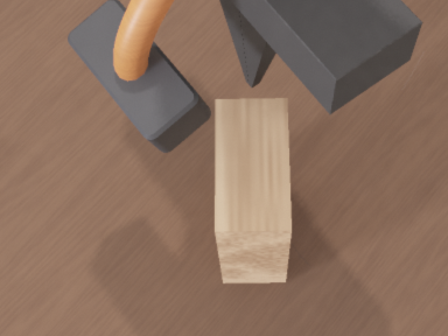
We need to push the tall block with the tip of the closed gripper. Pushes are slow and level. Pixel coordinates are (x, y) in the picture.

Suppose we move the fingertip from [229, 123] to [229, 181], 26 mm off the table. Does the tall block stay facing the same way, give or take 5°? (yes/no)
no
